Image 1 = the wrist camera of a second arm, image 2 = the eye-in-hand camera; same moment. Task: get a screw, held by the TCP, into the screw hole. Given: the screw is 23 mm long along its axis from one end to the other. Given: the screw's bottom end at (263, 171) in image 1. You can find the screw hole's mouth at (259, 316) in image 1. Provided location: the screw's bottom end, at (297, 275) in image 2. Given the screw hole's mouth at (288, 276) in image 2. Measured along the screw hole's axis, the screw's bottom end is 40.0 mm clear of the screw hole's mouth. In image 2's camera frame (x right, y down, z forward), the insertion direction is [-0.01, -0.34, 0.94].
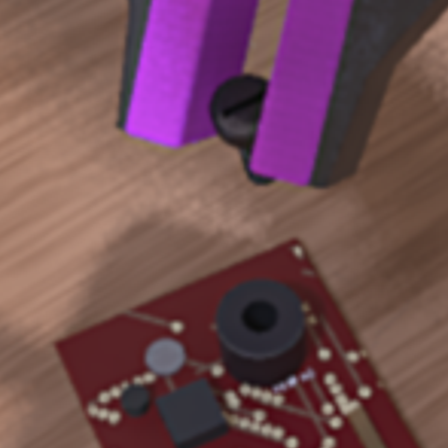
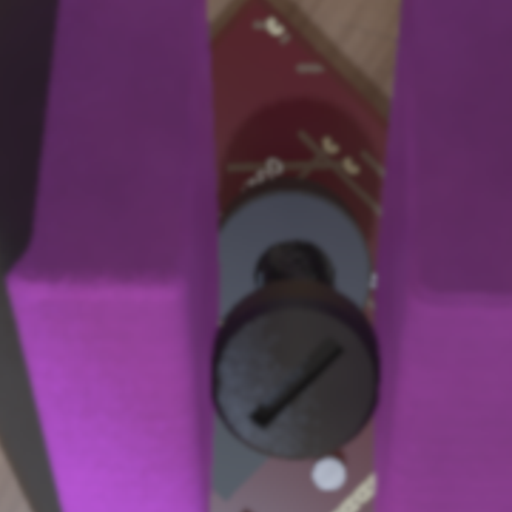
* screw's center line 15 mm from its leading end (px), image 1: (251, 128)
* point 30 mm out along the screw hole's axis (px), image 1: (251, 233)
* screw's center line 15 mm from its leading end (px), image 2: (296, 342)
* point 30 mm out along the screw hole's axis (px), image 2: (292, 332)
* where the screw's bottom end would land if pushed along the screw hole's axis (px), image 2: (291, 212)
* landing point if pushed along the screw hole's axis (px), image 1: (273, 289)
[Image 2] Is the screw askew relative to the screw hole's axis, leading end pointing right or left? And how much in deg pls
1° right
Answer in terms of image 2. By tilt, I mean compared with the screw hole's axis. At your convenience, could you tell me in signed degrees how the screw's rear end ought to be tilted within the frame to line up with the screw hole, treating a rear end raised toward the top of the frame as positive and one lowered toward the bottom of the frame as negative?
+9°
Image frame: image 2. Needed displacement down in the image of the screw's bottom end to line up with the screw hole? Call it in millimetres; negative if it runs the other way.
6
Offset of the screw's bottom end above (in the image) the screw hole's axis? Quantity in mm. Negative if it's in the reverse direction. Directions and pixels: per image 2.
6
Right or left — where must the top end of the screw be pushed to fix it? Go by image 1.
It must be pushed to the right.
